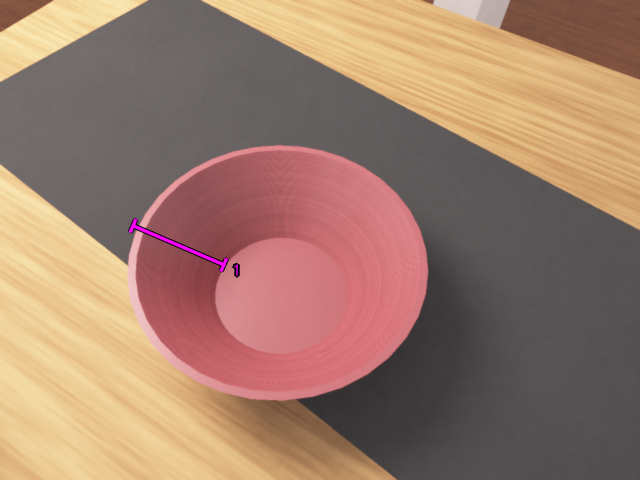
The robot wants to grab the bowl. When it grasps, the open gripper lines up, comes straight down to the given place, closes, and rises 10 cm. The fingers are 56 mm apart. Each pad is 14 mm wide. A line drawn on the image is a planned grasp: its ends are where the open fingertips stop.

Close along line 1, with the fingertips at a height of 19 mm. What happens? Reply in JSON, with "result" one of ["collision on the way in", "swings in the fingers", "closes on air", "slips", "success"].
{"result": "swings in the fingers"}

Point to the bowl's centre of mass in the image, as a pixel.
[281, 278]
